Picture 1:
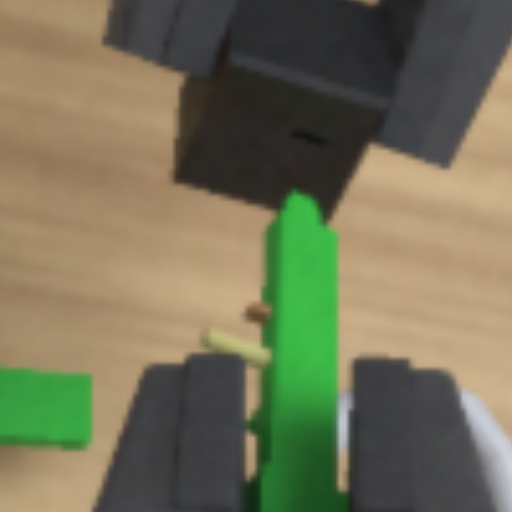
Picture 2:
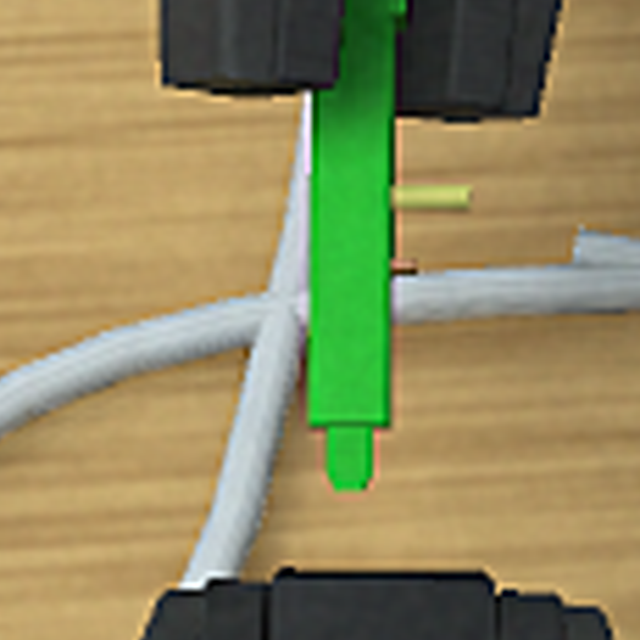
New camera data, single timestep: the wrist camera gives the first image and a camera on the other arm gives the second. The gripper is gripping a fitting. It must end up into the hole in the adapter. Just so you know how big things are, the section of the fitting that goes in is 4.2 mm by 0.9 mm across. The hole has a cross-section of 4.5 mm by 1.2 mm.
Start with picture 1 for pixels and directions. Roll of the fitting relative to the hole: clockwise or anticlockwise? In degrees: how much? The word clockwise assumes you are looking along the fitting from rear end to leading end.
Can't tell exactly from this view: probably between 41° clockwise and 1° clockwise. I'd look again from closer, or from another side.

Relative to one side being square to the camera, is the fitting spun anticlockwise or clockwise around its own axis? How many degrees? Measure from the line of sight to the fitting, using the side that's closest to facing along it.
Unclear from this view: somewhere between 45° clockwise and 4° clockwise. A closer look or another angle would help.

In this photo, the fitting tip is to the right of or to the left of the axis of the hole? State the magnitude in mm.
1 mm left

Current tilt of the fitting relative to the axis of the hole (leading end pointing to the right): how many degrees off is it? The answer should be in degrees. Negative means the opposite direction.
0

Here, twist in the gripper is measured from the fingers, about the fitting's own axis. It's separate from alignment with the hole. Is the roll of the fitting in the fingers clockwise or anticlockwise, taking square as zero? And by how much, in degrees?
Can't tell exactly from this view: probably between 47° clockwise and 6° clockwise. A closer look or another angle would help.

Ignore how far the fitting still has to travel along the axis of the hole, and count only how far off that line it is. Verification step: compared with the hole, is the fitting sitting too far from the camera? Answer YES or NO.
YES

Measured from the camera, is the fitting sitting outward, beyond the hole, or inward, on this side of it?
Outward
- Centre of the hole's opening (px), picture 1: (309, 138)
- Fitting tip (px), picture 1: (302, 197)
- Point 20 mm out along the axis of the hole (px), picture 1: (307, 264)
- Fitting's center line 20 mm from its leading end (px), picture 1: (299, 329)
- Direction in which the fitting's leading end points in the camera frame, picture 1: [0.04, -0.76, 0.65]
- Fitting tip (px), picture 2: (349, 491)
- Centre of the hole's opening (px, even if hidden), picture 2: (349, 576)
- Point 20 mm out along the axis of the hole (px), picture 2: (351, 347)
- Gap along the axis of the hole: 8 mm
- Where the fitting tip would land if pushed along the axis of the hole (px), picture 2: (348, 578)
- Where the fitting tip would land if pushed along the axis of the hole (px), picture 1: (303, 151)
